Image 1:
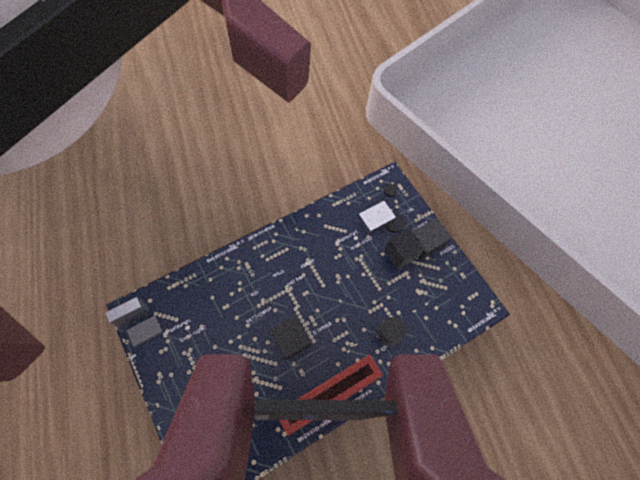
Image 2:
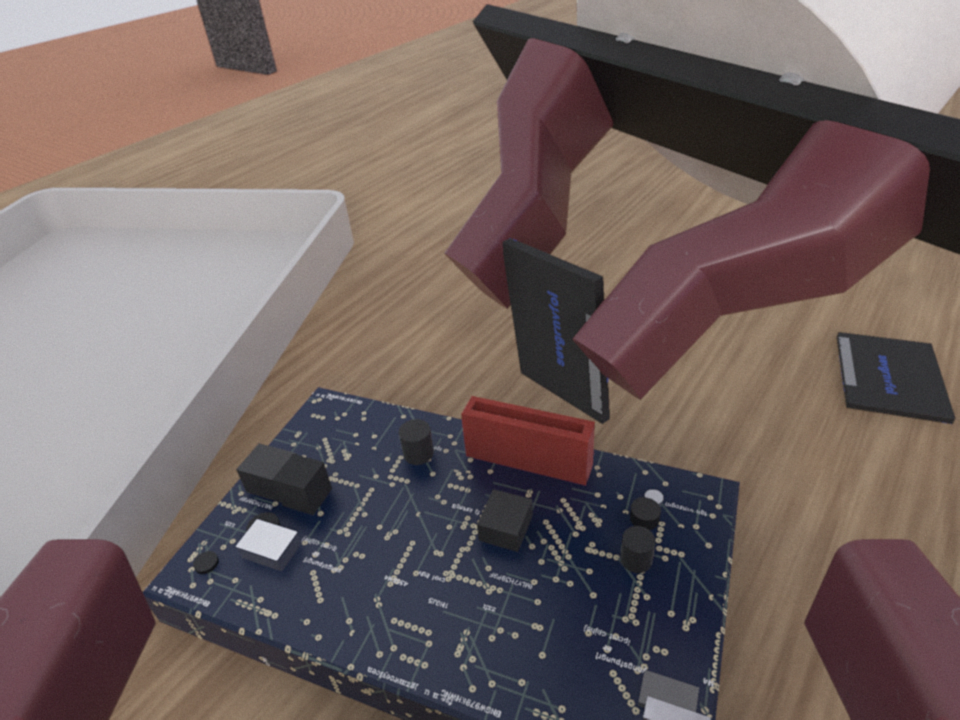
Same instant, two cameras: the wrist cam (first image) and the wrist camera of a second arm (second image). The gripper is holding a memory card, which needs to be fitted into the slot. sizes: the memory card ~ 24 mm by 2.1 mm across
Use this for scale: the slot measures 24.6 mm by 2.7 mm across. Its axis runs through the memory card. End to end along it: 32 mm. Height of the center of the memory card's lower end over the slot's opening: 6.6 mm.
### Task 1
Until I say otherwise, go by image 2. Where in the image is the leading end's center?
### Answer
(562, 395)
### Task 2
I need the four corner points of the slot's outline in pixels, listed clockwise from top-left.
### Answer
(475, 400), (585, 424), (581, 432), (471, 408)
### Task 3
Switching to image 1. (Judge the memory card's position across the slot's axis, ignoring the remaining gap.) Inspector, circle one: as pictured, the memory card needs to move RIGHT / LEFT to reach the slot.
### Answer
Right
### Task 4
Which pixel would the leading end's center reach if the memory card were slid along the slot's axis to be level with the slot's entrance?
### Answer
(308, 415)
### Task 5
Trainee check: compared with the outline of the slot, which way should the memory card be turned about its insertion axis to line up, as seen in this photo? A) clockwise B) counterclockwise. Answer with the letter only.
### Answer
B
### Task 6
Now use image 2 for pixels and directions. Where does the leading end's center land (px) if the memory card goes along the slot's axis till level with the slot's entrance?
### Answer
(562, 418)
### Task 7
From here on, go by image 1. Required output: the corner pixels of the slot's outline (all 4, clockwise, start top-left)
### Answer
(285, 415), (368, 363), (374, 372), (290, 425)
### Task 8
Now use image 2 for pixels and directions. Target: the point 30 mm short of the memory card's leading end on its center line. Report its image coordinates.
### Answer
(549, 267)
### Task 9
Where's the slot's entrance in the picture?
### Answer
(526, 416)
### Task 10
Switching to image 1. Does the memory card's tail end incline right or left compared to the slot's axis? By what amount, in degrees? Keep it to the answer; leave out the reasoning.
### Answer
right, 5°
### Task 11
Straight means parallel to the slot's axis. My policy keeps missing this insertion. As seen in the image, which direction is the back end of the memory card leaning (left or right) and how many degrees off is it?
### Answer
Right, 5 degrees
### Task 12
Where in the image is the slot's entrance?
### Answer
(330, 393)
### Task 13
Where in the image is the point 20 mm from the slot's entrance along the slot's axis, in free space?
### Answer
(337, 389)
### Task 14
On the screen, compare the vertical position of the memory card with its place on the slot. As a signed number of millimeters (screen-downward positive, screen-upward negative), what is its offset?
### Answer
+5 mm
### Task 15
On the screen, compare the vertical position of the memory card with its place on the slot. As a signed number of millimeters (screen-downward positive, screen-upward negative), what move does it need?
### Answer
-5 mm
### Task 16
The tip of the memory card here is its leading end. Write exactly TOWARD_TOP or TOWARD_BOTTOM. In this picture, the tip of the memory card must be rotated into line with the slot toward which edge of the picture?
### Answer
TOWARD_TOP
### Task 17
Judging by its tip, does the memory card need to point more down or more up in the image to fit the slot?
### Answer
up
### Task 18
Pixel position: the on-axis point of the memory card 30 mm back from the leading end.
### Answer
(326, 407)
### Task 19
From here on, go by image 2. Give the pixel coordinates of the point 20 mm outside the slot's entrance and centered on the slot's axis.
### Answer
(524, 341)
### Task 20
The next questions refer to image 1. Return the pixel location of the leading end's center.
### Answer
(308, 415)
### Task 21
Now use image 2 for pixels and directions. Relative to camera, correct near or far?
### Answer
Far
